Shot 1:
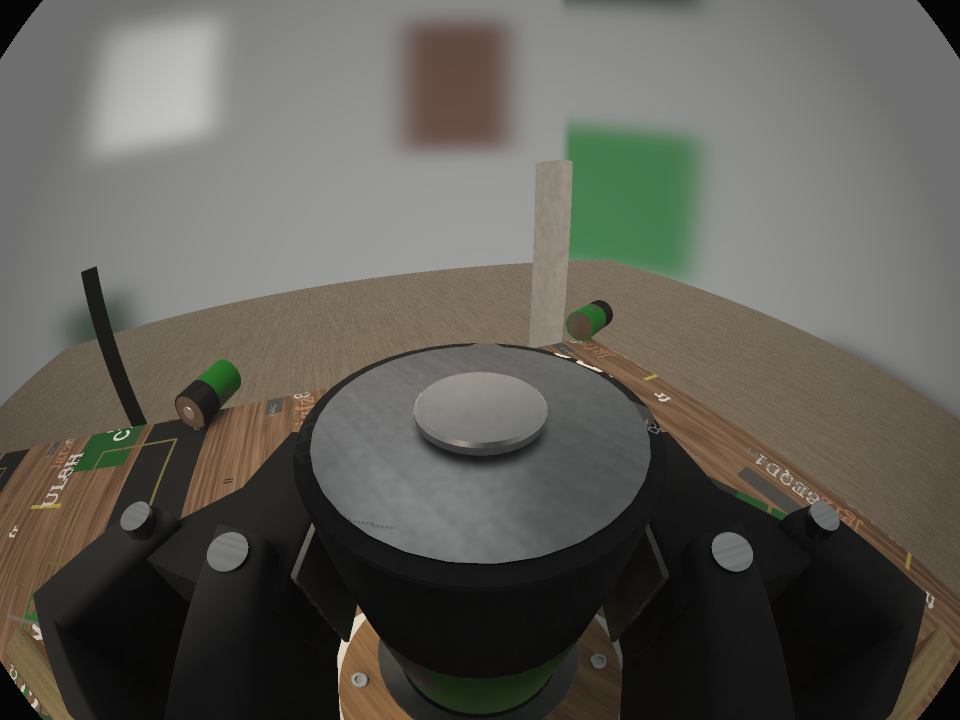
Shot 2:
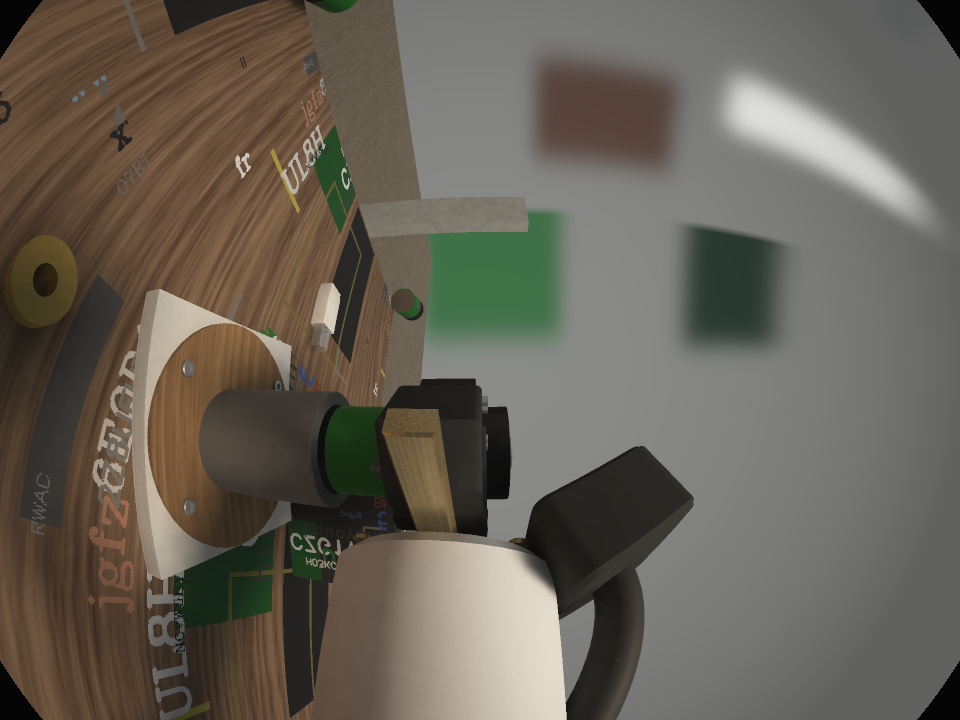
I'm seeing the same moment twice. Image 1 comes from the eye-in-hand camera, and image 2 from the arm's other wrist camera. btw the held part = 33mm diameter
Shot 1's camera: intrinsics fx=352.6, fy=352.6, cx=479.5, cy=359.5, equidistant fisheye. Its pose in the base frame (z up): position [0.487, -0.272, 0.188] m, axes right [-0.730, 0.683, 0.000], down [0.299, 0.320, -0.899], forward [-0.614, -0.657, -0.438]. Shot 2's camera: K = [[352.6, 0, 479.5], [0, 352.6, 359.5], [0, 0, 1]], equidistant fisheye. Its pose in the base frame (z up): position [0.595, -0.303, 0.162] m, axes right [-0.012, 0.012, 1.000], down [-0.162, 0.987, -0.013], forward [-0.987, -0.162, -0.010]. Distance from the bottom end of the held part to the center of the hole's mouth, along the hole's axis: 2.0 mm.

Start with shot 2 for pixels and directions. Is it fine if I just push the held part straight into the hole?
Yes. It's lined up and straight, so guide it straight in.

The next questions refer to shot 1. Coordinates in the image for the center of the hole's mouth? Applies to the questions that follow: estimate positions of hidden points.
(478, 647)

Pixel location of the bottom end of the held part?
(479, 643)

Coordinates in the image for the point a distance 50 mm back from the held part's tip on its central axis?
(480, 498)

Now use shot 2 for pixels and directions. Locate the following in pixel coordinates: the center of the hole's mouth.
(337, 449)

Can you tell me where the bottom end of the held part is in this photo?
(342, 449)

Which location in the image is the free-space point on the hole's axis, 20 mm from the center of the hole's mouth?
(387, 452)

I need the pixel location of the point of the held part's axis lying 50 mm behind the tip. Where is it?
(476, 453)

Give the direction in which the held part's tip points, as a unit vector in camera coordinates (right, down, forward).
[-1.00, 0.01, 0.01]

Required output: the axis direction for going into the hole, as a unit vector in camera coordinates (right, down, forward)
[-1.00, 0.01, 0.01]

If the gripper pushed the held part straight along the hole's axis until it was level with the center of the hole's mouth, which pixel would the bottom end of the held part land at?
(337, 449)

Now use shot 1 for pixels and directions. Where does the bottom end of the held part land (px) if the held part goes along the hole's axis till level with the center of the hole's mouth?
(479, 646)
